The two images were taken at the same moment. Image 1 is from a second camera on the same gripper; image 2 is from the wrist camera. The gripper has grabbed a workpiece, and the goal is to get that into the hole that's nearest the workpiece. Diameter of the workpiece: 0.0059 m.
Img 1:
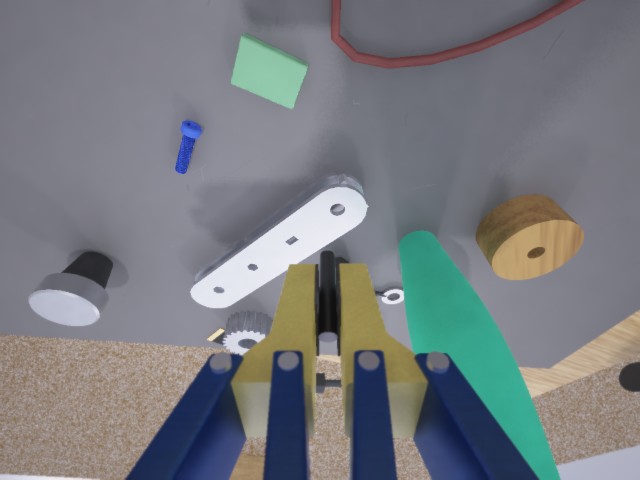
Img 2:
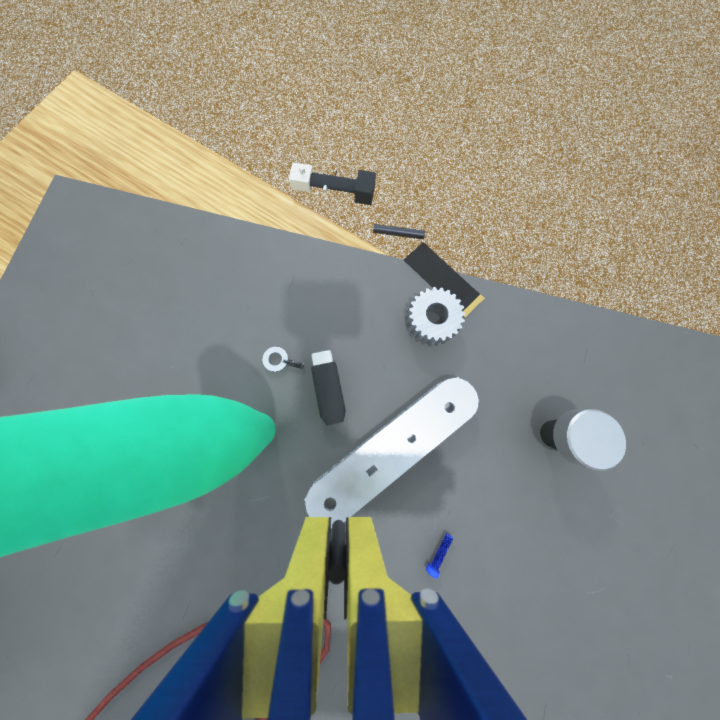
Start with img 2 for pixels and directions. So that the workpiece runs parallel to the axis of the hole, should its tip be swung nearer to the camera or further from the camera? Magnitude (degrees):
Further, 1°

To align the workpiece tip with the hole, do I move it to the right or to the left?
Left

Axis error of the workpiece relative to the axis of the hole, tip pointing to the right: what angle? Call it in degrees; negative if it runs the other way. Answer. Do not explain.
-3

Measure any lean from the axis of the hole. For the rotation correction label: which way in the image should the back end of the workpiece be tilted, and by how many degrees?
Left, 3°

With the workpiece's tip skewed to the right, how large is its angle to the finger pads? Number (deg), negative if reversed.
0

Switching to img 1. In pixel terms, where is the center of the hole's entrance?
(337, 209)

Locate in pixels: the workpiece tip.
(327, 255)

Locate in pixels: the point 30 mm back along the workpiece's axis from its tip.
(327, 320)

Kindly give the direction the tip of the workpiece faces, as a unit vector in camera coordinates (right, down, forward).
[0.01, -0.66, 0.75]

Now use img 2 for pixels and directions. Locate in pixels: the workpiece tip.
(338, 526)

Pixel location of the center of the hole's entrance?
(330, 504)

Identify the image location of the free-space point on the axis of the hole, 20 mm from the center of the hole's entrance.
(326, 517)

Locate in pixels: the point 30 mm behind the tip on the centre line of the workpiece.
(337, 563)

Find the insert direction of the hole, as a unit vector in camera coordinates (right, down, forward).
[-0.01, 0.18, 0.98]

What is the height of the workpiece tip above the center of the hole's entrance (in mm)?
29.9 mm

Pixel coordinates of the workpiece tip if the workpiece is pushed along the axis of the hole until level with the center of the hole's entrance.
(341, 504)

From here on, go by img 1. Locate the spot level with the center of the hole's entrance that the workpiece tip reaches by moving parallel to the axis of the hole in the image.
(323, 210)
